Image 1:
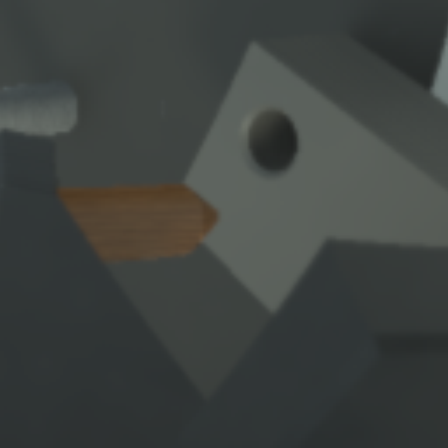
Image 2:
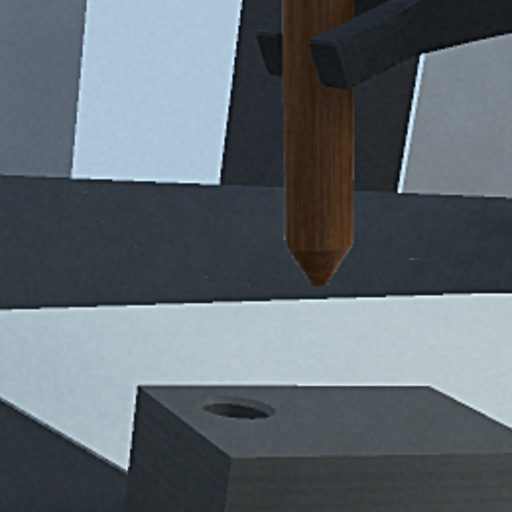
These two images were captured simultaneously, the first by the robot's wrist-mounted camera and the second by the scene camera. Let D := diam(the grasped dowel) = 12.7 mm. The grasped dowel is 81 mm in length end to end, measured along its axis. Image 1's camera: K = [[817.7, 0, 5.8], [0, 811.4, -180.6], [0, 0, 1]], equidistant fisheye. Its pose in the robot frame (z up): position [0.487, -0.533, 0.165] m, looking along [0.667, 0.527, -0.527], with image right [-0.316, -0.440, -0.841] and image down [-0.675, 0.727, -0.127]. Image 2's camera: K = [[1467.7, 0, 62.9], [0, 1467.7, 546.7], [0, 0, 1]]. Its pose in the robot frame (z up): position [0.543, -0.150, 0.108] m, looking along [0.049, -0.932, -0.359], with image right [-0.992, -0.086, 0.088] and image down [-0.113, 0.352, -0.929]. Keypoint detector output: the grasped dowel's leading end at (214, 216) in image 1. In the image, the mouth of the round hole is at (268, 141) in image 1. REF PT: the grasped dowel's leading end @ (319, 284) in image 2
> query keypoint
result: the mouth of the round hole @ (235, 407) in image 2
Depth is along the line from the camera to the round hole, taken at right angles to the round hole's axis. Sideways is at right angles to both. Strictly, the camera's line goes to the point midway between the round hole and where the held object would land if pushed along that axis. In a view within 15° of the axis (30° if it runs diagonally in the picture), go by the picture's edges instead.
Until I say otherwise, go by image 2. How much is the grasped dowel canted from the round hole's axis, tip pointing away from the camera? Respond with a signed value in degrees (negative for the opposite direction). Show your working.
If it were straight, the grasped dowel would be seen about 80° from end-on
It's seen about 77° from end-on
Its tail end leans 80 - 77 = 3° closer to the camera, so its tip points farther from the camera
Answer: 3
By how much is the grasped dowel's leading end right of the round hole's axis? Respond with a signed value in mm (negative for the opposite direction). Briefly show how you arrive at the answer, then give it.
Tip at (319, 284), round hole at (235, 407)
Gap along the axis ≈ 25.2 mm
Pushed straight in, it lands at (300, 412)
Its miss has a component of 64.5 px right
Scale that way ≈ 5.16 px/mm
Offset = 64.5 / 5.16 = 12.5 mm
Answer: 12.5
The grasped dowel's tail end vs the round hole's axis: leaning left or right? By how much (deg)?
9° left
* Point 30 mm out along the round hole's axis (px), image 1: (161, 164)
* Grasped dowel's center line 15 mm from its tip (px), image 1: (144, 222)
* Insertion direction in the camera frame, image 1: [0.84, 0.13, 0.53]
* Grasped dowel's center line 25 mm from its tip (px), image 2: (318, 149)
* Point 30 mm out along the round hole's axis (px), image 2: (256, 253)
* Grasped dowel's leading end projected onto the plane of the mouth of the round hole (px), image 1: (300, 190)
